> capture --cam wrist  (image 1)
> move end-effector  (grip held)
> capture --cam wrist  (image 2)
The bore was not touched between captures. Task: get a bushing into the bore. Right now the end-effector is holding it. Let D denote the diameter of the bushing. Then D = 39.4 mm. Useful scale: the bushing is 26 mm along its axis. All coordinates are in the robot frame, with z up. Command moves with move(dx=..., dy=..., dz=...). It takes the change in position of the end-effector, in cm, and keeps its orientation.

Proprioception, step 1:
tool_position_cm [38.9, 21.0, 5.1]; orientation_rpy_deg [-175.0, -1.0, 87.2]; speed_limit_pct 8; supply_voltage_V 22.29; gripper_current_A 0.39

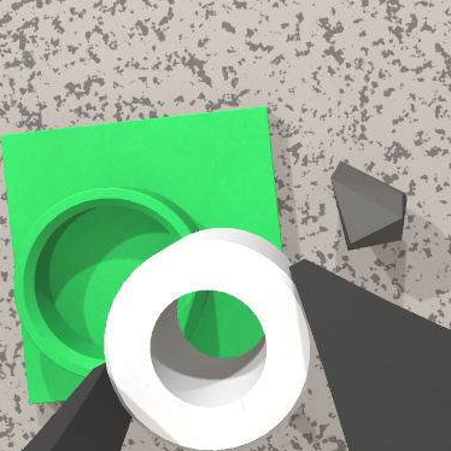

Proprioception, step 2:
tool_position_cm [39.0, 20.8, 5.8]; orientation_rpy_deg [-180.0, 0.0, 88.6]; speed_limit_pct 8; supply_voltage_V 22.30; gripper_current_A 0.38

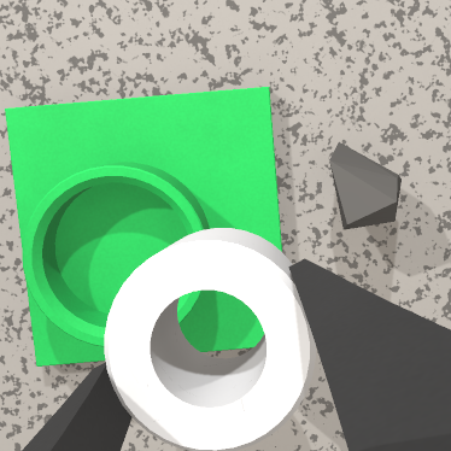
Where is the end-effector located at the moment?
[39.0, 20.8, 5.8]
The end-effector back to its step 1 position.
move(dx=-0.1, dy=0.2, dz=-0.7)
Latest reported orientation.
[-180.0, 0.0, 88.6]
